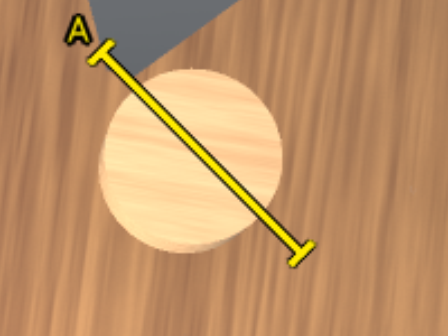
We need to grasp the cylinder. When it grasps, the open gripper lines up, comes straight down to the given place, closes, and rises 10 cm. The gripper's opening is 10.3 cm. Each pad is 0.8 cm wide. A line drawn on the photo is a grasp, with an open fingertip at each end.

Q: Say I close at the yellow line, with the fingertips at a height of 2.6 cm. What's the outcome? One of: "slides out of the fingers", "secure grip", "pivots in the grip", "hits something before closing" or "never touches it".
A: never touches it
